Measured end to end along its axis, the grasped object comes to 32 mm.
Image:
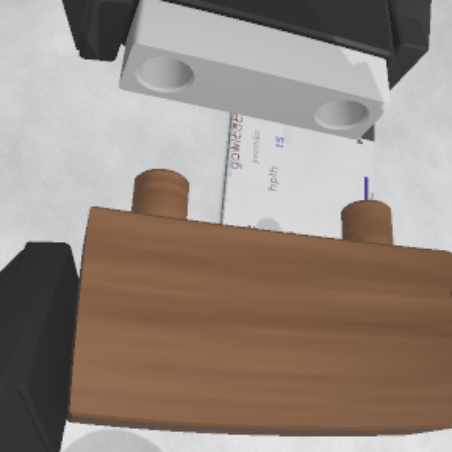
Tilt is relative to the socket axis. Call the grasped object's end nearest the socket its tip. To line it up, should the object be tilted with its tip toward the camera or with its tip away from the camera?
Tilt it 2° with its tip away from the camera.

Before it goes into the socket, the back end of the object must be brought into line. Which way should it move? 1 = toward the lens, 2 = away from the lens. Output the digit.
1

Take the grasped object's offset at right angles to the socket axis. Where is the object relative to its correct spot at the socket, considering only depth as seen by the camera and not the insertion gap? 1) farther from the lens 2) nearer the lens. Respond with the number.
2

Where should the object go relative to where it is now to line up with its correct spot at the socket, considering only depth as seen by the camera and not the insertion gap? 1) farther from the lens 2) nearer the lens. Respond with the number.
1

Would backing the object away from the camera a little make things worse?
No

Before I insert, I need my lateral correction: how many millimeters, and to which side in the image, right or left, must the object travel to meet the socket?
2 mm, left

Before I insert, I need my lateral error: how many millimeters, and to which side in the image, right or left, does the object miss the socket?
2 mm, right

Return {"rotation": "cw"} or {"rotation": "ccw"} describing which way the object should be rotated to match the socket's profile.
{"rotation": "cw"}

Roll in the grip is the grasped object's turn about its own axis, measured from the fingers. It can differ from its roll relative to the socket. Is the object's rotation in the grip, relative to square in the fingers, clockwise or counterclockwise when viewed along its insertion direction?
Clockwise

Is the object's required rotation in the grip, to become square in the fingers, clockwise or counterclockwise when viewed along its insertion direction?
Counterclockwise
